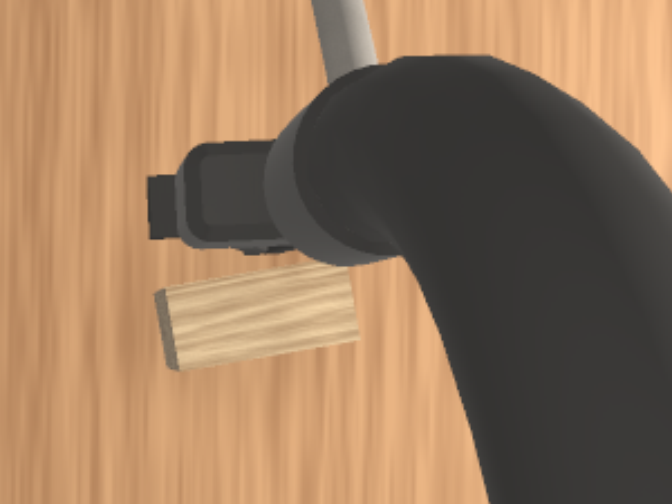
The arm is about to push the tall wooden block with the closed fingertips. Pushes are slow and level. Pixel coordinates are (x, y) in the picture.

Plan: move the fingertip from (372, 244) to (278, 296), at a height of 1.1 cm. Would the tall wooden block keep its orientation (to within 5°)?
Yes.
